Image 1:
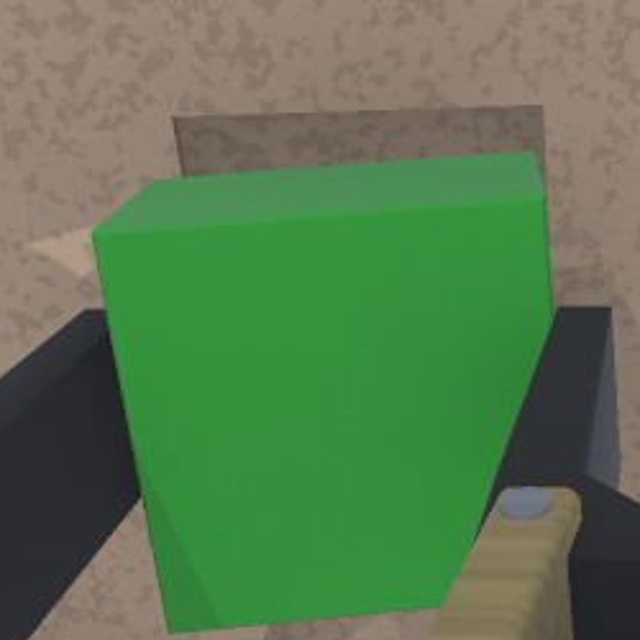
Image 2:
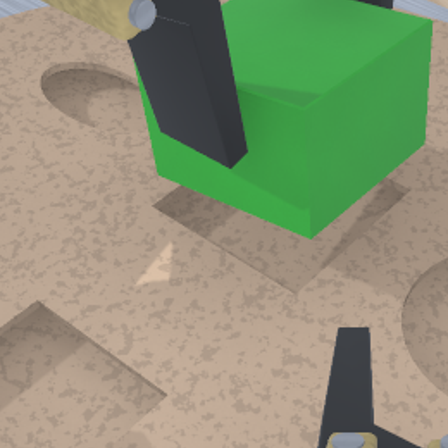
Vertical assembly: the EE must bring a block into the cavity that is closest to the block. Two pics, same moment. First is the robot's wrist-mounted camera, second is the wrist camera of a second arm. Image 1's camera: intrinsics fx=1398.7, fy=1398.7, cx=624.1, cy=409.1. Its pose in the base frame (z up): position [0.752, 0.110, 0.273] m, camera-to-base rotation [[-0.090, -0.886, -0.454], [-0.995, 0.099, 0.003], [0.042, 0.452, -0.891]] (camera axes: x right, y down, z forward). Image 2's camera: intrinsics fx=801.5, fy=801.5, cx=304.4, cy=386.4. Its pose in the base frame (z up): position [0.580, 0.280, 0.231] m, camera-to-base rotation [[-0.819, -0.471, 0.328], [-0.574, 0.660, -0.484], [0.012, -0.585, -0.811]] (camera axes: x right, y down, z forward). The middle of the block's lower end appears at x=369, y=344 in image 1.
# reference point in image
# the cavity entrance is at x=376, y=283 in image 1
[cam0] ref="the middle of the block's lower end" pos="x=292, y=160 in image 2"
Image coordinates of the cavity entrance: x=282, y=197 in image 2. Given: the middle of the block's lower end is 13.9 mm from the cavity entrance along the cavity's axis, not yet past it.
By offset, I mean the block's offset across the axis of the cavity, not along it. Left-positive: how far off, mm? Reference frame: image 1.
-1.4 mm
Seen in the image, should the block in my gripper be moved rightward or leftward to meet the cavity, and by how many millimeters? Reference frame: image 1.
Leftward, 1.4 mm
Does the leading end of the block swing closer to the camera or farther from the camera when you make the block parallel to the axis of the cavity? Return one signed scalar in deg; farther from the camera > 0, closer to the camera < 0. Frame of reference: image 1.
-8
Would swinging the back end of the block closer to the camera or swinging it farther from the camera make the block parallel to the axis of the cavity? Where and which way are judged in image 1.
farther
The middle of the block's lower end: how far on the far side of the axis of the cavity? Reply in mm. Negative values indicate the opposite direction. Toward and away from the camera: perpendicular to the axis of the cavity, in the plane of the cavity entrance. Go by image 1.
3.0
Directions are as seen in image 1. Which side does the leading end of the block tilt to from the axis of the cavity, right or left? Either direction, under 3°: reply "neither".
neither
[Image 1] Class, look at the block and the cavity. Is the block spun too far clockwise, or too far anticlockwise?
anticlockwise
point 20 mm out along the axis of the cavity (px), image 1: x=359, y=340
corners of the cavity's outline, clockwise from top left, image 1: x=171, y=116, x=543, y=104, x=559, y=430, x=227, y=443
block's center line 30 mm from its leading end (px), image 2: x=284, y=44
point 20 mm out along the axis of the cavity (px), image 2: x=281, y=136
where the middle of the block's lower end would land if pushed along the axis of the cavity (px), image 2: x=292, y=202
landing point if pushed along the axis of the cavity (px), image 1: x=380, y=304
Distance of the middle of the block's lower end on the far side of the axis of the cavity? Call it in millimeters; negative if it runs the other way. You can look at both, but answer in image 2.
-1.9
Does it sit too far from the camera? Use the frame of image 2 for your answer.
No.
